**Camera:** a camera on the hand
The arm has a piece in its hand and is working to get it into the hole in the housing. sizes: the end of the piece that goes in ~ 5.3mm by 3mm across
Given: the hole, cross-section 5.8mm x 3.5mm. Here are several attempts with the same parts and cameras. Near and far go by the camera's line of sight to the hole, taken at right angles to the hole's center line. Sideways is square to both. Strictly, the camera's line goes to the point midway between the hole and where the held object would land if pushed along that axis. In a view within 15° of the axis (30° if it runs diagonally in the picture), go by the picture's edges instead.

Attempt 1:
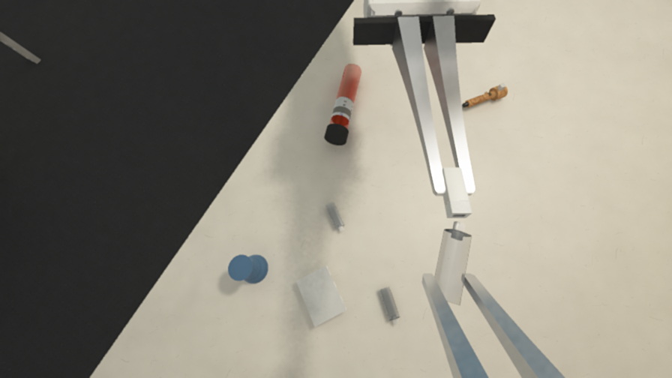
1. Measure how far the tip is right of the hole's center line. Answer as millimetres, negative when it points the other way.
-1
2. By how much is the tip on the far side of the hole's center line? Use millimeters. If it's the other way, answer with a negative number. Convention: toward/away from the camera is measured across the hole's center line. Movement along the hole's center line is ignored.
6
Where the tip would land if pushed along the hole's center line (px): (458, 219)

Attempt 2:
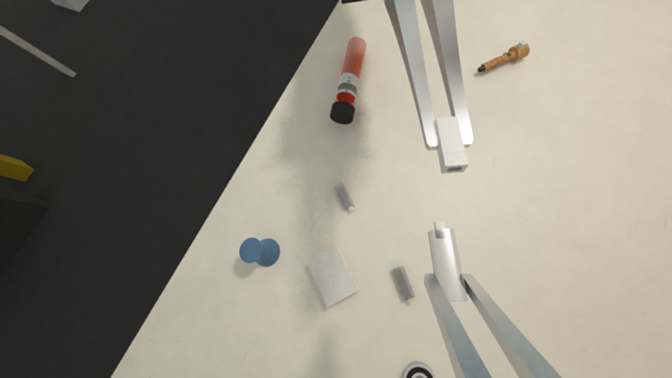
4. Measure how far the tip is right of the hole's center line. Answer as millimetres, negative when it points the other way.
-10
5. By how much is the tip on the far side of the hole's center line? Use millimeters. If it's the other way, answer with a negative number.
29
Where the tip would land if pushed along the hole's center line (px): (434, 196)

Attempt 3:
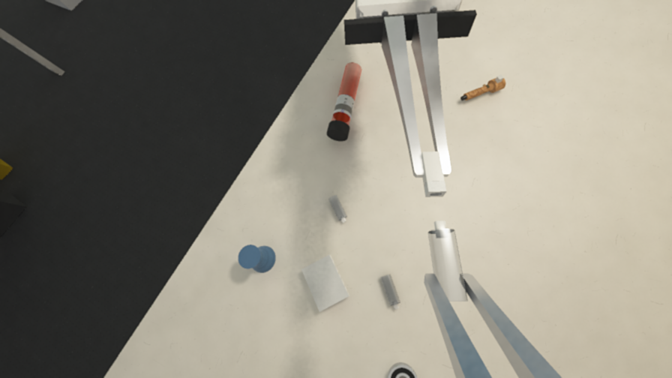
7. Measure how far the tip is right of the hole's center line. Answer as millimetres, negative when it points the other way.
0
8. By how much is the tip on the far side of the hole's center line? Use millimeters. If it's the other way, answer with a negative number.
1
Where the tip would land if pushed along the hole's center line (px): (435, 195)

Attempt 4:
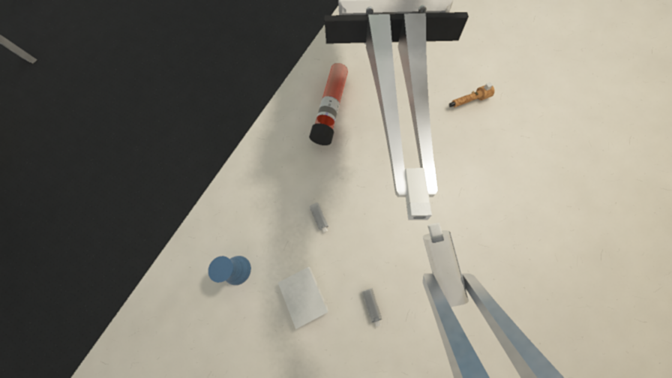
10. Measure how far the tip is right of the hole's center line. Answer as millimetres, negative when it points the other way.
5
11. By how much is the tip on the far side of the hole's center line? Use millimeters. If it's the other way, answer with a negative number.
3
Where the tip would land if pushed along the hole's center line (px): (432, 218)

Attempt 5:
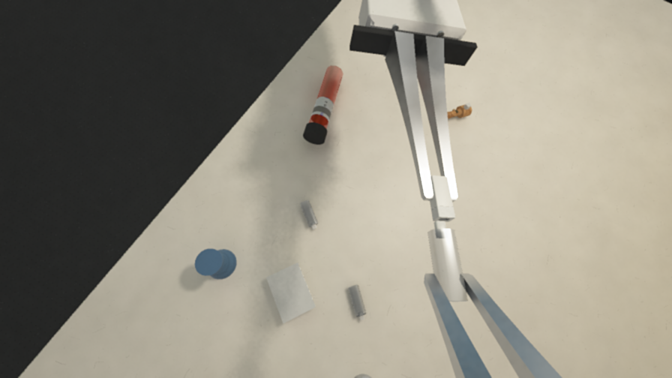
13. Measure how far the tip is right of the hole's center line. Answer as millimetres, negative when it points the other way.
-2
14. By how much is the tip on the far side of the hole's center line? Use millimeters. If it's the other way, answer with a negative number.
-6
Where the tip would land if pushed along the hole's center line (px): (438, 216)

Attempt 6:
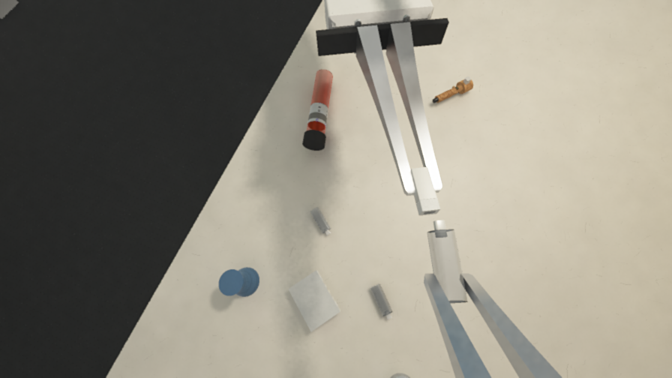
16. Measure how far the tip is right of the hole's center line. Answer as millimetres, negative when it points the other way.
3
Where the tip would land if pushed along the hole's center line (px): (436, 211)

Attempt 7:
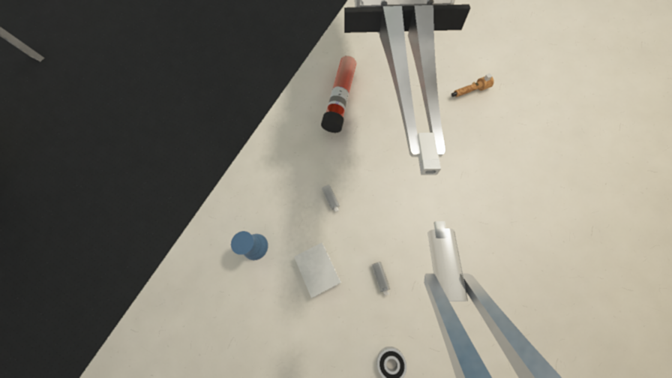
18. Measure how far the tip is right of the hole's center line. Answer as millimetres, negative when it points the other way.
0
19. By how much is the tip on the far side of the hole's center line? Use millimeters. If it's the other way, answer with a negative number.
0
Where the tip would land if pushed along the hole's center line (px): (430, 172)

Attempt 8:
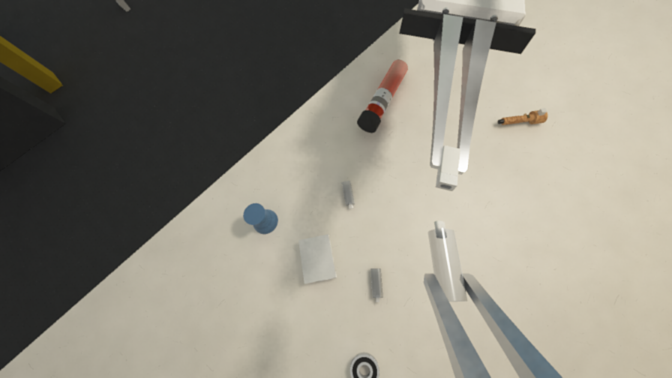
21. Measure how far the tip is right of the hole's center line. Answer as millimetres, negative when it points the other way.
-1
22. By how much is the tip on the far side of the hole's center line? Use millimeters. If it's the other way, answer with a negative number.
-1
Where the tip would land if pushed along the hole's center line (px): (443, 185)
